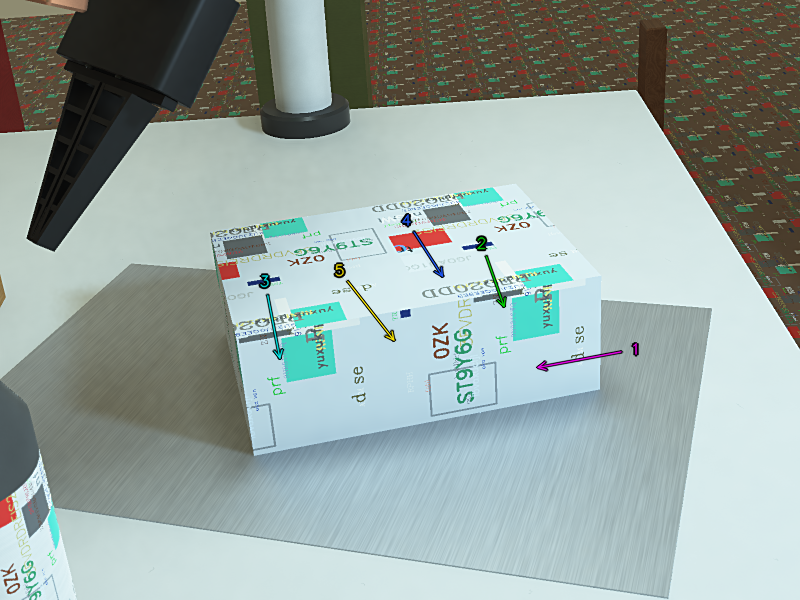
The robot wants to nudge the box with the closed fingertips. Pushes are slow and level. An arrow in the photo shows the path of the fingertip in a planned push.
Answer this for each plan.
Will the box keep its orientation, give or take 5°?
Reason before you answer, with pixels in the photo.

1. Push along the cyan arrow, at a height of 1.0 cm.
Center of mass: [396, 307]
Path: [267, 295] to [279, 358]
Looking along the push, its line passes 7.6 cm right of the center of mass.
Pushing on the right turns it counterclockwise.
Answer: No
